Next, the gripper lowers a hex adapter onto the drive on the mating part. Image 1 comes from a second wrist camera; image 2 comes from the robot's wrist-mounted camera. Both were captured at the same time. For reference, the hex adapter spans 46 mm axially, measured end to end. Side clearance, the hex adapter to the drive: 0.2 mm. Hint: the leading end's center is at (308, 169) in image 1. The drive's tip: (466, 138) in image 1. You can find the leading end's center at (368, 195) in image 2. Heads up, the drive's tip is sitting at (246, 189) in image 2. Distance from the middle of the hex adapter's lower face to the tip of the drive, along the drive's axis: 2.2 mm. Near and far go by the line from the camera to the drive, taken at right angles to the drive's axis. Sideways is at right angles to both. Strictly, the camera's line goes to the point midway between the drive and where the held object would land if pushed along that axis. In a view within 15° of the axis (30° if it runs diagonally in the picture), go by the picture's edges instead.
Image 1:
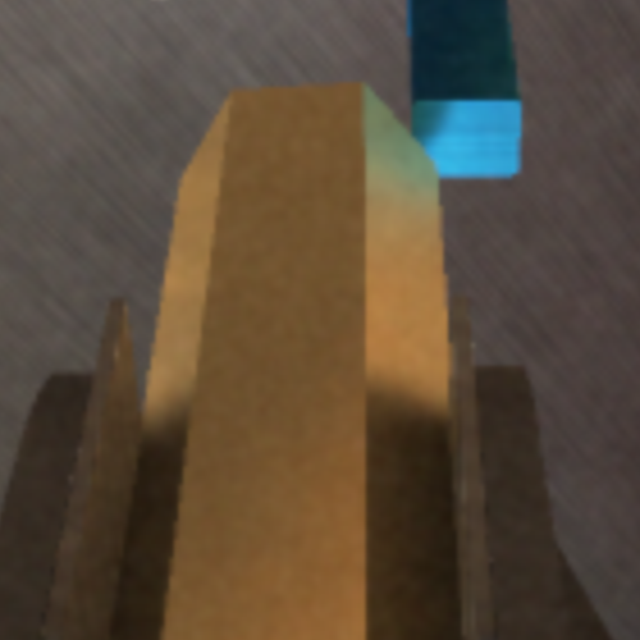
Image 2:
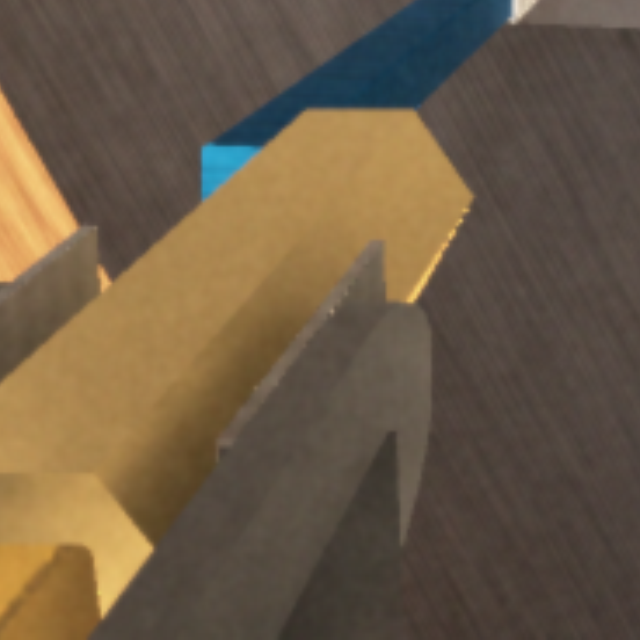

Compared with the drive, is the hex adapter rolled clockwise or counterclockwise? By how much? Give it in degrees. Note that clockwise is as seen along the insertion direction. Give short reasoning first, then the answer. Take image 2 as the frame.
Across its leading end, its midline runs from (267, 195) to (468, 195)
Matched to the drive, that would run from (267, 191) to (468, 200)
So it's rolled about 3° counterclockwise
Answer: 3 degrees counterclockwise
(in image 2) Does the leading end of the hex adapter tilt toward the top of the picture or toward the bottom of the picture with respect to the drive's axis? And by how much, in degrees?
3 degrees up
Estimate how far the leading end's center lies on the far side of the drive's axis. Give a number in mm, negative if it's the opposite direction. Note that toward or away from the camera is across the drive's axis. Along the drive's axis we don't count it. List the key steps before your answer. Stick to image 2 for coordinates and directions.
Image 2: leading end at (368, 195), drive at (246, 189)
Image 1: leading end at (308, 169), drive at (466, 138)
Let g be the gap along the axis, d the offset away from image 2's camera, and s the offset downward in image 2
s ≈ 9.2 mm
In image 2 it looks -7.4 mm out along the axis: 0.6 g + 0.8 d - 0.05 s = -7.4
In image 1 it looks 1.7 mm out along the axis: 0.76 g - 0.43 d - 0.48 s = 1.7
Solving: g = 2.2 mm, d = -10.3 mm
Answer: -10.3
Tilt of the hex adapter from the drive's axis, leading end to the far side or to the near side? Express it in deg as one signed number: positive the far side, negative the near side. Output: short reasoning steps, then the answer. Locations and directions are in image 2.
If it were straight, the hex adapter would be seen about 34° from end-on
It's seen about 38° from end-on
Its back end leans 38 - 34 = 4° to the far side, so its leading end points to the near side
Answer: -4
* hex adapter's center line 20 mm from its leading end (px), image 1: (298, 381)
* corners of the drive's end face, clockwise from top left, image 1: (411, 101), (521, 99), (518, 174), (412, 176)
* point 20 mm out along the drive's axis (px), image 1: (482, 355)
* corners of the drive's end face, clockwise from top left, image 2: (201, 144), (291, 148), (291, 234), (201, 230)
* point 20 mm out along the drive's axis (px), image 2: (115, 297)
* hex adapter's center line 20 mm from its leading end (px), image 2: (261, 324)
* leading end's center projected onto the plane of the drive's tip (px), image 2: (377, 186)
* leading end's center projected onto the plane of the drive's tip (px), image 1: (309, 148)
